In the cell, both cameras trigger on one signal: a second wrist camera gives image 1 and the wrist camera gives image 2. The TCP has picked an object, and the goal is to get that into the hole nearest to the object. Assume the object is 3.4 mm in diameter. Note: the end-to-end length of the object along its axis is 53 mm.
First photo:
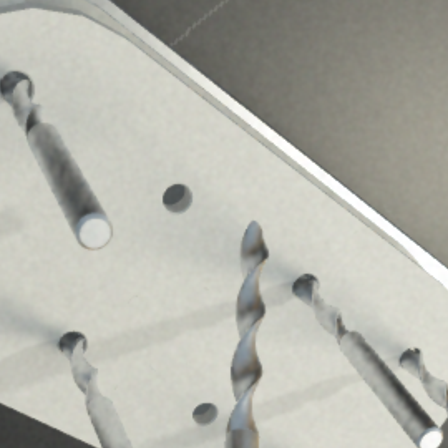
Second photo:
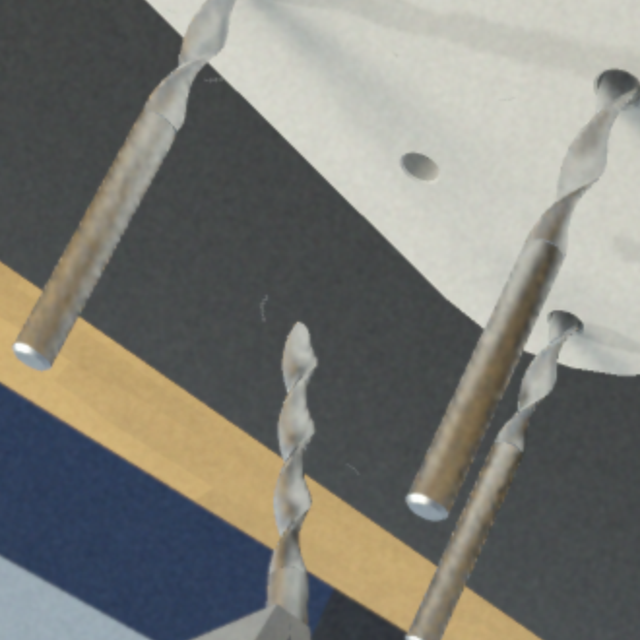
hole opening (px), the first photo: (177, 199)
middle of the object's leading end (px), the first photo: (255, 231)
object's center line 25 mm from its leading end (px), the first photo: (244, 402)
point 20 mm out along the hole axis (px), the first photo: (225, 266)
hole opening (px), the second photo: (420, 168)
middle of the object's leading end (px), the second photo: (301, 335)
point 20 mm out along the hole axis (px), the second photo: (336, 339)
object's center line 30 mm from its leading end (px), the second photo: (288, 583)
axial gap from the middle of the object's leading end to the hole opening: 1.9 cm
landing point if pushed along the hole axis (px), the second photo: (380, 176)
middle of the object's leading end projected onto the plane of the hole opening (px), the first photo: (205, 169)
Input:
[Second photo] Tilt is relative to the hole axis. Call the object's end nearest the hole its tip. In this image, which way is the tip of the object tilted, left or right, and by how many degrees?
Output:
Left, 17 degrees
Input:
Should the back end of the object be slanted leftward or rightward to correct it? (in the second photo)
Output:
It should be slanted leftward.
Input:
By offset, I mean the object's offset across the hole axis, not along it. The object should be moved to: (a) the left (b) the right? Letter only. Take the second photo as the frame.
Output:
b
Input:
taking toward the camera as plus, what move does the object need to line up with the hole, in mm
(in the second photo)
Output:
+4 mm
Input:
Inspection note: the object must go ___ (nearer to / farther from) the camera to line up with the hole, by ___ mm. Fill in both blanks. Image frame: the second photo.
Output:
Nearer to, 4 mm
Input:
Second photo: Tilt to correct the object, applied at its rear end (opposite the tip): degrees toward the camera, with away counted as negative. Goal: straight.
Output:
-23°
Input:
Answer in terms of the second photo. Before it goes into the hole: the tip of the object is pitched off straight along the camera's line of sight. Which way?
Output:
Away from the lens
